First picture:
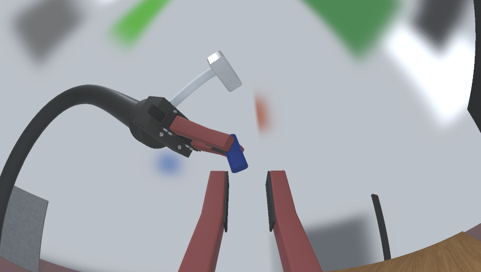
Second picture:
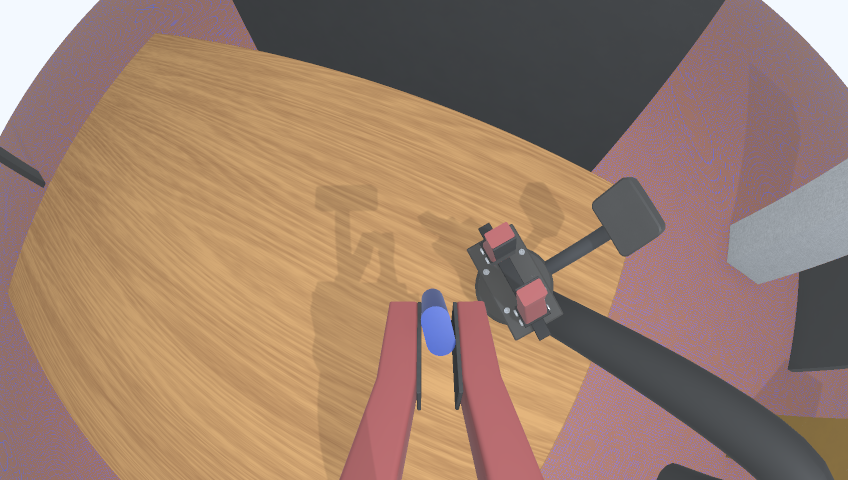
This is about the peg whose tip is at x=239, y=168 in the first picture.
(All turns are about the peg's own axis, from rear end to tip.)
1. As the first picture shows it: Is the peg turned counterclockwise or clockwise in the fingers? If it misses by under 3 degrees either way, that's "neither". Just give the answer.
clockwise
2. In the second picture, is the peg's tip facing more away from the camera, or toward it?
away
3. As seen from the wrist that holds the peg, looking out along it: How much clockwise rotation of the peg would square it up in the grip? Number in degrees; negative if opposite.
14
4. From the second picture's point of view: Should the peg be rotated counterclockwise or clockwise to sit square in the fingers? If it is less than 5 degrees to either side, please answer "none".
clockwise
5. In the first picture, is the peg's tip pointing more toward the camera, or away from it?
toward
